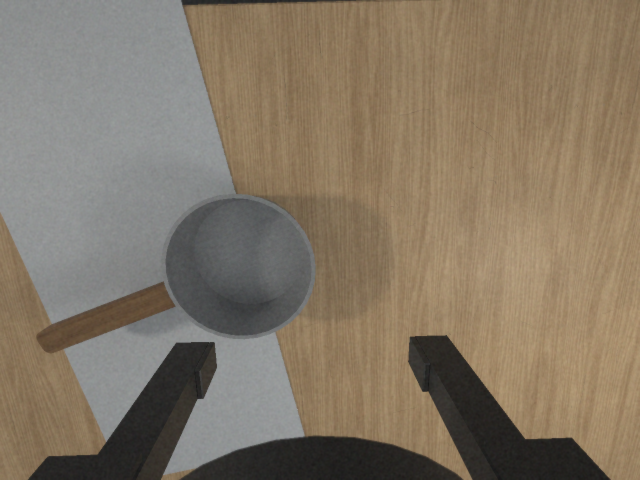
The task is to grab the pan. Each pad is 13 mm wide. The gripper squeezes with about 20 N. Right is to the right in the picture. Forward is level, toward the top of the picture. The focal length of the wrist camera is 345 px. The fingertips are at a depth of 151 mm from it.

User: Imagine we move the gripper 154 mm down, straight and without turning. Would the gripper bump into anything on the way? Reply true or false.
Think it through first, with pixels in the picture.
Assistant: Path of the gripper's tip: (313, 351) to (311, 253)
Height above the table: 194 mm to 40 mm
Nothing is in the way.
Answer: false
